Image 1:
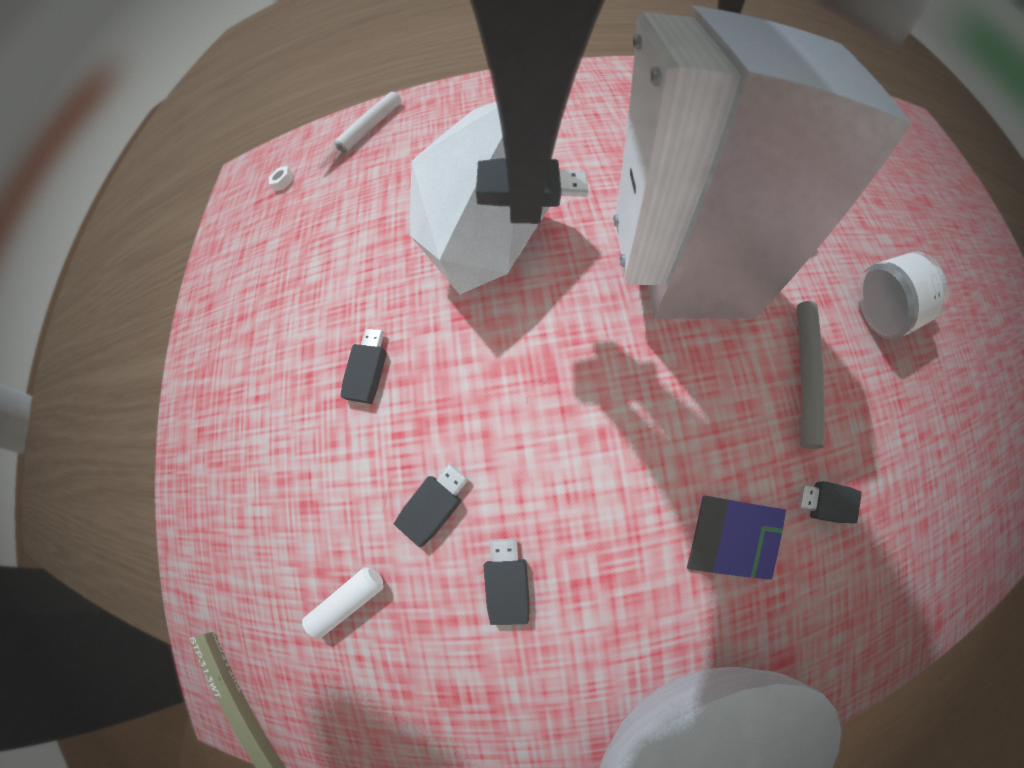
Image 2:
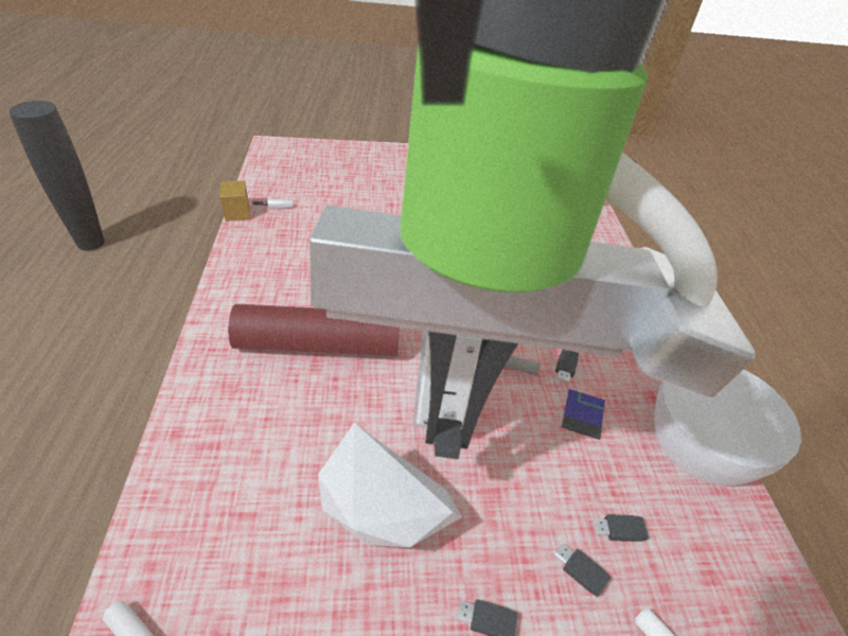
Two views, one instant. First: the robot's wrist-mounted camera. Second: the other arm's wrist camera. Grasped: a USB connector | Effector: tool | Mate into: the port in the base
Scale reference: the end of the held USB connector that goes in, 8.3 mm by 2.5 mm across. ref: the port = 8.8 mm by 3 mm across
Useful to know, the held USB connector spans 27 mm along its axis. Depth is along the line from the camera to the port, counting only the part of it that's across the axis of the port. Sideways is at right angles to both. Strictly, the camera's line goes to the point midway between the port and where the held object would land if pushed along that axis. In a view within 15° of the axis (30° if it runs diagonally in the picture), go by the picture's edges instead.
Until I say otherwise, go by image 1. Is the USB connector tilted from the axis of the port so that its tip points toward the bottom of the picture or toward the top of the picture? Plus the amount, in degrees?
4.9° down

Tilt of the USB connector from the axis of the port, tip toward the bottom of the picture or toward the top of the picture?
Down

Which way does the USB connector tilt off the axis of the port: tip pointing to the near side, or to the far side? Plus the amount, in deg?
4.9° to the far side

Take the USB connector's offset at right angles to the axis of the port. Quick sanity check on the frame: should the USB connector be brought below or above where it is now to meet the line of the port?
Above

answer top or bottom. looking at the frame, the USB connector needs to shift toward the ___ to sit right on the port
top

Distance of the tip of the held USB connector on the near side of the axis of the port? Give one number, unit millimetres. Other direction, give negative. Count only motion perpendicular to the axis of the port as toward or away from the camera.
0.5
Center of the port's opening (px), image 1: [632, 180]
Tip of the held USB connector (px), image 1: [586, 183]
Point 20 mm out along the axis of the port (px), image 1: [554, 182]
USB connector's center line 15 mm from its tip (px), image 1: [526, 181]
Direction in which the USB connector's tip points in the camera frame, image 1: [1.00, 0.00, 0.00]
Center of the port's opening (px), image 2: [448, 392]
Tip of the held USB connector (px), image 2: [449, 411]
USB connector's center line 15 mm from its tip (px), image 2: [448, 434]
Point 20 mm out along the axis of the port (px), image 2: [446, 424]
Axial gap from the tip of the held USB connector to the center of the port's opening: 11.9 mm
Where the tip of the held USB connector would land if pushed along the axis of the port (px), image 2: [450, 393]
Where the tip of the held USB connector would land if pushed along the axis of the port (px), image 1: [633, 183]
